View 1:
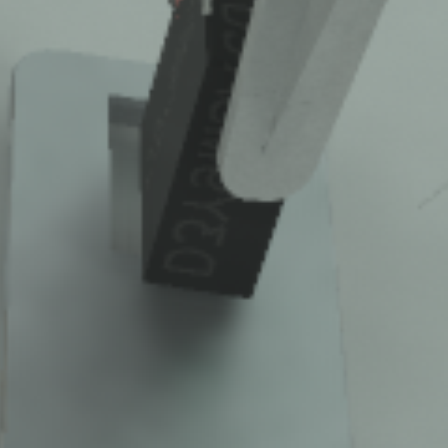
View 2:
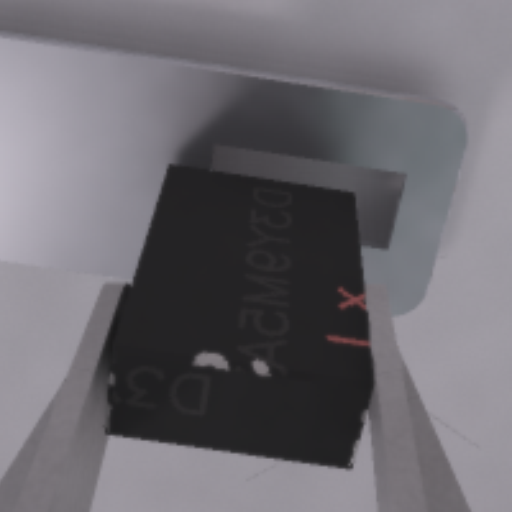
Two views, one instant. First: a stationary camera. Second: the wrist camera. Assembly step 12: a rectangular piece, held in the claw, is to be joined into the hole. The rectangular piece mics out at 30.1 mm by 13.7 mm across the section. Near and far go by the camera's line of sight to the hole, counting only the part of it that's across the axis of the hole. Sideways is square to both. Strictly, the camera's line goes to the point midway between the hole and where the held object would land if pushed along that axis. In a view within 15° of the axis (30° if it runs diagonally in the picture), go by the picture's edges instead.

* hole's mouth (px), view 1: (166, 178)
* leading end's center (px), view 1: (192, 214)
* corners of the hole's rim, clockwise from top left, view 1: (108, 94), (219, 111), (227, 269), (109, 250)
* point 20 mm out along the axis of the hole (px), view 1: (199, 69)
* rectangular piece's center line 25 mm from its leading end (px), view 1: (235, 75)
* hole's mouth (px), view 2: (303, 198)
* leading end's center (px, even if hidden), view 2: (256, 211)
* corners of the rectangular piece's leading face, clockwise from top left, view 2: (173, 165), (349, 192), (335, 255), (164, 229)
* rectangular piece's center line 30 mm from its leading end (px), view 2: (242, 352)
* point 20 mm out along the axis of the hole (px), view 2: (303, 282)
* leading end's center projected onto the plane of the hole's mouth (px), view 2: (256, 207)
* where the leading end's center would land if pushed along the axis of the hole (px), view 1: (191, 219)

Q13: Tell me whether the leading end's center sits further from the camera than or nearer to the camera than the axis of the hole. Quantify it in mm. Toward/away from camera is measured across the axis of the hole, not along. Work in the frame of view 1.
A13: nearer, 7 mm

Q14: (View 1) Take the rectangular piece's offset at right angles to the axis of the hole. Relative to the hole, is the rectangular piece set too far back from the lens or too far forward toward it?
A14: Too far forward toward the lens, 7 mm.

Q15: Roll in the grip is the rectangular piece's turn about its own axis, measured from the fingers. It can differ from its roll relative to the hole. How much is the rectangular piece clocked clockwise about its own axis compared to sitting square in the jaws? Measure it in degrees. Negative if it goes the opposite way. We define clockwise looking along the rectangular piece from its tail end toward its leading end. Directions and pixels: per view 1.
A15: 10

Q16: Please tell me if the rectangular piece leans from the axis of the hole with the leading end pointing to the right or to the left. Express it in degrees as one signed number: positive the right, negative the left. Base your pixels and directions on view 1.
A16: 0

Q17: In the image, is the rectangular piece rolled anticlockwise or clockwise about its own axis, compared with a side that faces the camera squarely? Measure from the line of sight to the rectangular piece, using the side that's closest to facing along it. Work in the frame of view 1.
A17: anticlockwise

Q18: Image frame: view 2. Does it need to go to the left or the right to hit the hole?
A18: right

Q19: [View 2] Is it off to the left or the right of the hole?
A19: left
